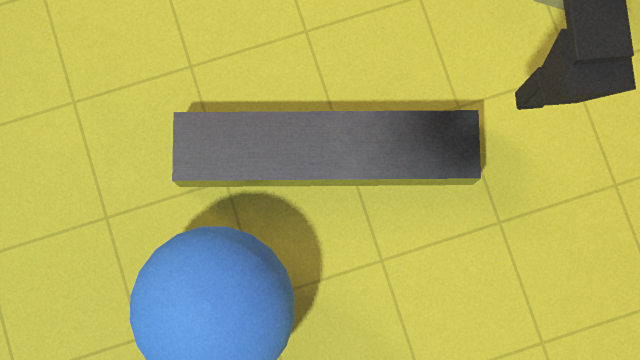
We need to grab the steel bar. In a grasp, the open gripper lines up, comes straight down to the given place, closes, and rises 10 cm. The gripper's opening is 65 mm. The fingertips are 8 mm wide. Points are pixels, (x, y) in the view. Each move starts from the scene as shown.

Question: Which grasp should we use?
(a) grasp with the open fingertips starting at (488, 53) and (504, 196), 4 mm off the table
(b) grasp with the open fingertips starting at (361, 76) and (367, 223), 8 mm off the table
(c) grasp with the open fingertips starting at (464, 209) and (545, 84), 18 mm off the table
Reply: (b)
